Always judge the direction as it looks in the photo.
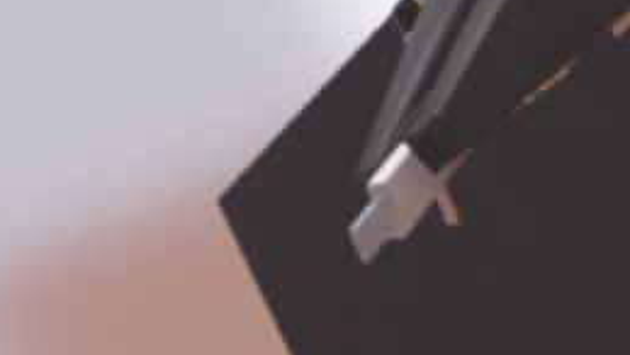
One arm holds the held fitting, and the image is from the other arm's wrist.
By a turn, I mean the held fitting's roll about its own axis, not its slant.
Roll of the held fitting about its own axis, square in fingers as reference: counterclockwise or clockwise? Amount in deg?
clockwise, 22.9°
